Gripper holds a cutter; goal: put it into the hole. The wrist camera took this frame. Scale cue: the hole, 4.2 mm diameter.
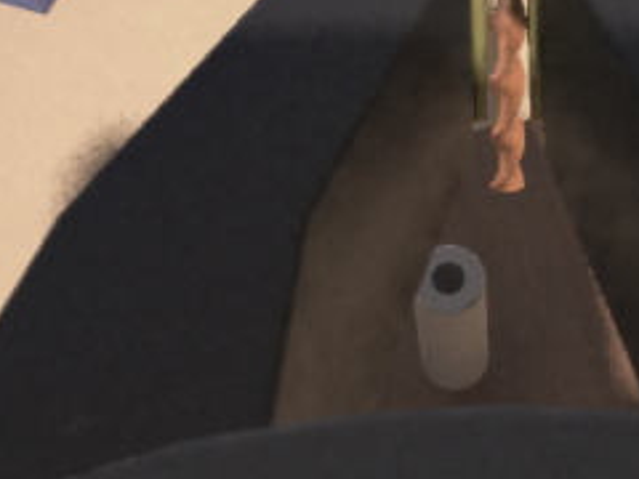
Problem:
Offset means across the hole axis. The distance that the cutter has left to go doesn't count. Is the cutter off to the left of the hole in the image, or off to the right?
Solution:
It's off to the right.

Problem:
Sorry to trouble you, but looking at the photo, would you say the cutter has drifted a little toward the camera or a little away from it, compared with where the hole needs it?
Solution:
toward

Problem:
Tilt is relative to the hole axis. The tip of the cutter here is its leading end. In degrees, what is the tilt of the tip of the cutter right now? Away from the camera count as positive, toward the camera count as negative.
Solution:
-5.1°

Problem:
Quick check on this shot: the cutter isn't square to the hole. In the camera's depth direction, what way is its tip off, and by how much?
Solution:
Toward the camera, 5.1°

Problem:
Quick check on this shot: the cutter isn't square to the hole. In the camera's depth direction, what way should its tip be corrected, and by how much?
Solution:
Away from the camera, 5.1°
